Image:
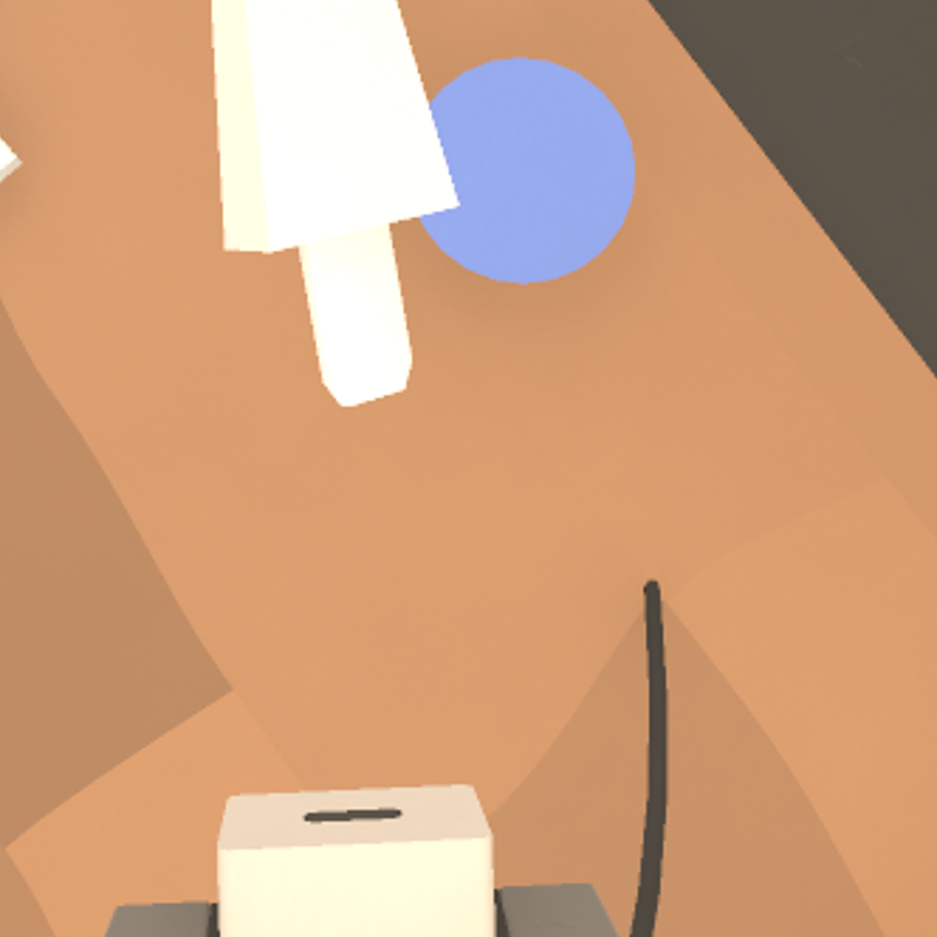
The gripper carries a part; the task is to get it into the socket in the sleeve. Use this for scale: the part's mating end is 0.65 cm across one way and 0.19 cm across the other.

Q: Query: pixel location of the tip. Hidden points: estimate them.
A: [372, 396]

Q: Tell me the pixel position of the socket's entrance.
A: [352, 815]

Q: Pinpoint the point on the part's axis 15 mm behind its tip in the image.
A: [333, 175]

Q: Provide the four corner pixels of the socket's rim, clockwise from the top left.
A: [302, 812], [401, 808], [403, 818], [302, 822]

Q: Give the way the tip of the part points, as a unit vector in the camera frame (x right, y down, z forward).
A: [0.17, 0.97, 0.18]

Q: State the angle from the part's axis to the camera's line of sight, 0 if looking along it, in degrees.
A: 77

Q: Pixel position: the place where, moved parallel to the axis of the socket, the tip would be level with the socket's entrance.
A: [389, 850]

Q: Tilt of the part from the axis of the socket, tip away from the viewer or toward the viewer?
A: away

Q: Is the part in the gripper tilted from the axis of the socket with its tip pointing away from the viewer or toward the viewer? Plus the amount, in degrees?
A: 13° away

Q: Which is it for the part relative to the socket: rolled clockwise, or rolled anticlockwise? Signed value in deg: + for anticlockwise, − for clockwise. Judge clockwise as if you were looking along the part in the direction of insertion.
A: 27

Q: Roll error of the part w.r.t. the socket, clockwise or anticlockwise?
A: anticlockwise

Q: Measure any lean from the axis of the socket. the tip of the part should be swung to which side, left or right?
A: left

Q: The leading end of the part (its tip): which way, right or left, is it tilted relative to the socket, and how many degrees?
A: Right, 8°

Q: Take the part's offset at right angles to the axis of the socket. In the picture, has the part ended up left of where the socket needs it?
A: No

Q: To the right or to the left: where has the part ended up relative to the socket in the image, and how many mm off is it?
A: To the right, 2 mm

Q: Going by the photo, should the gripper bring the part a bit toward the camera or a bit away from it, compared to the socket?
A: A bit away from the camera, 9 mm.

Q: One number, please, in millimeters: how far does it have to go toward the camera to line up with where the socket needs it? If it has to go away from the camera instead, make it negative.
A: -9 mm

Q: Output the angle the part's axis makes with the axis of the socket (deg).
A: 15
